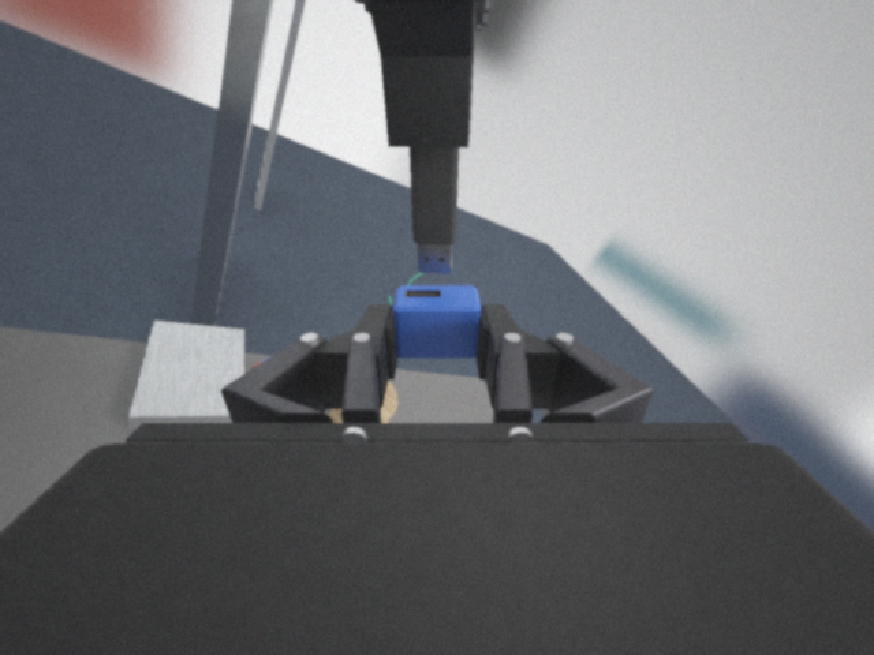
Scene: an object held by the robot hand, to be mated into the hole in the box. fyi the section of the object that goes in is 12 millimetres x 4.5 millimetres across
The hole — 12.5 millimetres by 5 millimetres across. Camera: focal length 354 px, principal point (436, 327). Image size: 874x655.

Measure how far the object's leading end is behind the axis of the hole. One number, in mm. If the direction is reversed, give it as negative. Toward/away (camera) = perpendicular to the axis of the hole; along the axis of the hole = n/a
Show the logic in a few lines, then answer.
Tip at (434, 270), hole at (422, 293)
Gap along the axis ≈ 5.5 mm
Pushed straight in, it lands at (435, 283)
Its miss has a component of 9.7 px away from the viewer
Scale that way ≈ 1.33 px/mm
Offset = 9.7 / 1.33 = 7.3 mm
Answer: +7.3
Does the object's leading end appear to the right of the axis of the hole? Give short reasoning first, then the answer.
Tip at (434, 270), hole at (422, 293)
Gap along the axis ≈ 5.5 mm
Pushed straight in, it lands at (435, 283)
Its miss has a component of 12.2 px to the right
Scale that way ≈ 2.73 px/mm
Offset = 12.2 / 2.73 = 4.5 mm
Answer: yes
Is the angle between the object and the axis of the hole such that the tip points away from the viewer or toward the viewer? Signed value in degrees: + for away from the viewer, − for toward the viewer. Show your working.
If it were straight, the object would be seen about 64° from end-on
It's seen about 60° from end-on
Its rear end leans 64 - 60 = 4° toward the viewer, so its tip points away from the viewer
Answer: +4
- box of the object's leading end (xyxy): [417, 266, 451, 274]
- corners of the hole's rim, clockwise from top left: (406, 290), (440, 290), (440, 297), (405, 297)
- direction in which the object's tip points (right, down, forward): [0.00, 0.78, 0.63]
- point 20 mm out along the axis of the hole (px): (421, 240)
